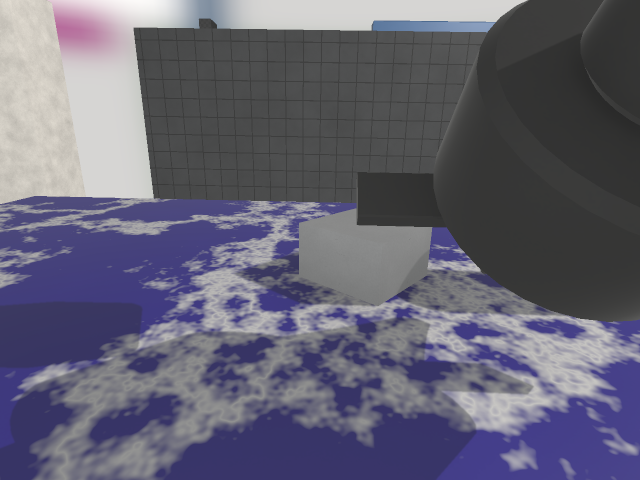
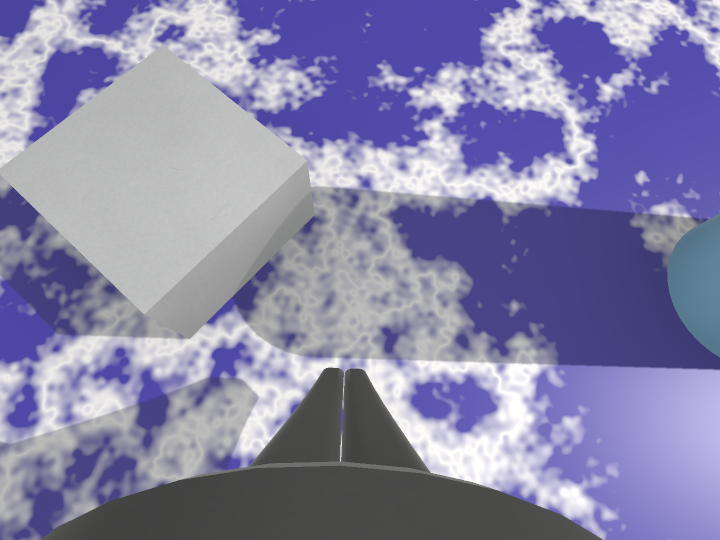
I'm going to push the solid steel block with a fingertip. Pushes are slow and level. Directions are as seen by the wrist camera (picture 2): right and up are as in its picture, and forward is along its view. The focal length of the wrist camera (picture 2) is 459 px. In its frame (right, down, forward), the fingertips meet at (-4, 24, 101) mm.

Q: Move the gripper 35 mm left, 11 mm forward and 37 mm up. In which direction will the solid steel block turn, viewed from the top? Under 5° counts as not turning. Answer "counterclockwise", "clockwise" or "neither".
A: neither

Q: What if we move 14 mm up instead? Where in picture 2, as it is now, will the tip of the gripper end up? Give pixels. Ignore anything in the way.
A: (344, 316)

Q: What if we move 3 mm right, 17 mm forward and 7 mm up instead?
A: (356, 335)

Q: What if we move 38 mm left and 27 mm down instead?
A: (170, 504)
